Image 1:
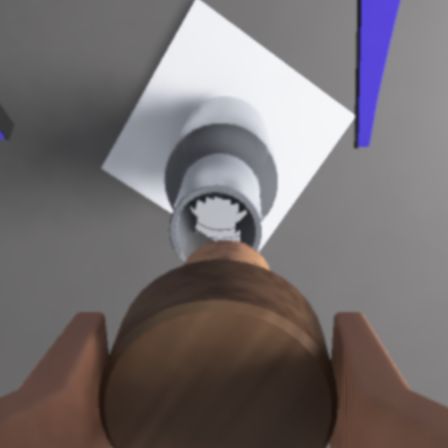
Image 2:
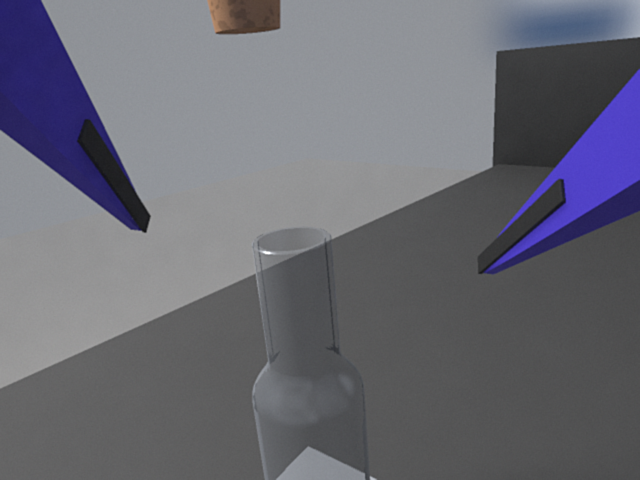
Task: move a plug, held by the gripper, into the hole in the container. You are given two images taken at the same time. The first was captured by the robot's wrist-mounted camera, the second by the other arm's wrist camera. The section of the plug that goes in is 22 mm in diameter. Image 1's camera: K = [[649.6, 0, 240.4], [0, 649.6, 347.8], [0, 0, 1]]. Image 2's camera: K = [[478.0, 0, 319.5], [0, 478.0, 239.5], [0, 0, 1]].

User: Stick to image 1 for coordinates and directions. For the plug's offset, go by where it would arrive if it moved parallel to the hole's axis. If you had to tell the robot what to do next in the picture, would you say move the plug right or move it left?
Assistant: I'd say move it left.
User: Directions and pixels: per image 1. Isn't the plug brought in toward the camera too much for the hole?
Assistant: Yes
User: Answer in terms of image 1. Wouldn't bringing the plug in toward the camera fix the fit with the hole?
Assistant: No
